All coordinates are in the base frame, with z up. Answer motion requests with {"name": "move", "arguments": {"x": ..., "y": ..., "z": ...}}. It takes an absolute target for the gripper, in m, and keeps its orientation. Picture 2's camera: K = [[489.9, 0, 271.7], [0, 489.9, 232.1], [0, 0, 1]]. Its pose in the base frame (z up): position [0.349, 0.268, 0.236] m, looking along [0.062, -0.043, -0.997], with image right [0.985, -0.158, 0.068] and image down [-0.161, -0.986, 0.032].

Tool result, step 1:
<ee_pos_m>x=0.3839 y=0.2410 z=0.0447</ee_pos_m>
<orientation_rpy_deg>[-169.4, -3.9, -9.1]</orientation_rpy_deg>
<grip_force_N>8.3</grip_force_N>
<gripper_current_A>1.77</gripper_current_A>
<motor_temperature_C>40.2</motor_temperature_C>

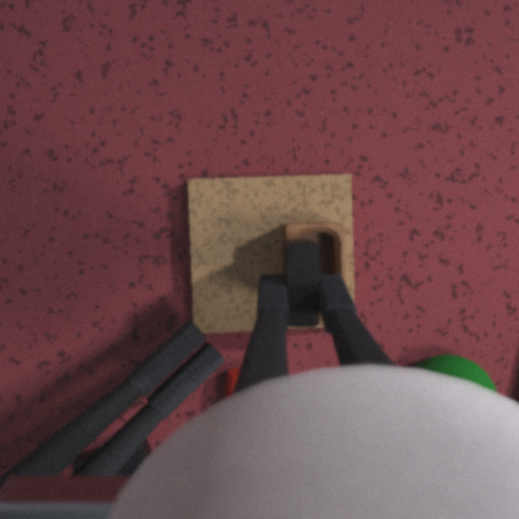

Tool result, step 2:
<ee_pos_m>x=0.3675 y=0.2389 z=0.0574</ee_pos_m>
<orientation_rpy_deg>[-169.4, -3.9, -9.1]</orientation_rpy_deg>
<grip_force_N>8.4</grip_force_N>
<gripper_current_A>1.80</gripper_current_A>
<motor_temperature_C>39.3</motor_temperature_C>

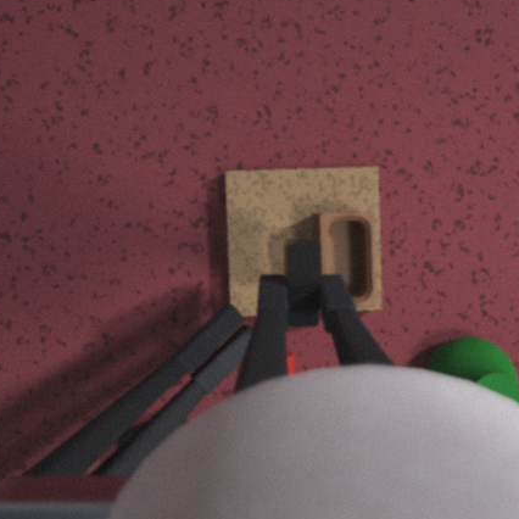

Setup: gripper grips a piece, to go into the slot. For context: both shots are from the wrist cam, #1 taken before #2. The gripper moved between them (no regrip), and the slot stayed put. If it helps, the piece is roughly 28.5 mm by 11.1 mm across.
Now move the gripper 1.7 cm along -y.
{"name": "move", "arguments": {"x": 0.3675, "y": 0.2219, "z": 0.0574}}

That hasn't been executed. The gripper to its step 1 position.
{"name": "move", "arguments": {"x": 0.3839, "y": 0.2410, "z": 0.0447}}
